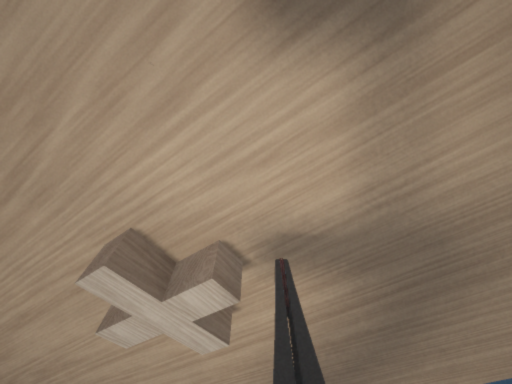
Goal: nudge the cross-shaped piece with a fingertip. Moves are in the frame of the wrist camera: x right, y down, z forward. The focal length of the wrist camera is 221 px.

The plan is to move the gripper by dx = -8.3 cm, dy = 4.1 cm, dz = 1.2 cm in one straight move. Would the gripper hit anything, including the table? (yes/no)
yes

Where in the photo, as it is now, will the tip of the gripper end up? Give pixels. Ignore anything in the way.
[145, 322]

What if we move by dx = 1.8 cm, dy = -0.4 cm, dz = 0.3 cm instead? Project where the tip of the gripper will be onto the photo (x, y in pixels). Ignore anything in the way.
[310, 254]

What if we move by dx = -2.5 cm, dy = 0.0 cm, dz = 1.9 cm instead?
[239, 253]

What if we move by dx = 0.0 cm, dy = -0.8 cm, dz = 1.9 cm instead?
[277, 241]
